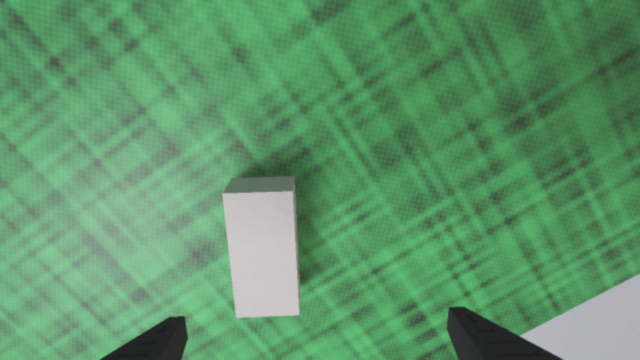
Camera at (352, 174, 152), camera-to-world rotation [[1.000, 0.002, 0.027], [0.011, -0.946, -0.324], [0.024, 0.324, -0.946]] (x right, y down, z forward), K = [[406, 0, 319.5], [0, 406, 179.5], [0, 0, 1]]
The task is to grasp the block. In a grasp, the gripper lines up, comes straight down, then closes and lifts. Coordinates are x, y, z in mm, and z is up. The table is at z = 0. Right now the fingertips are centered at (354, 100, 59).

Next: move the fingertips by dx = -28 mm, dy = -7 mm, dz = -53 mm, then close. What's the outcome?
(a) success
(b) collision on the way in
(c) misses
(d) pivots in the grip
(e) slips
a

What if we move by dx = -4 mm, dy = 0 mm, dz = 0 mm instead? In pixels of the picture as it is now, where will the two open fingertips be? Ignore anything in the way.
(171, 327) and (432, 318)
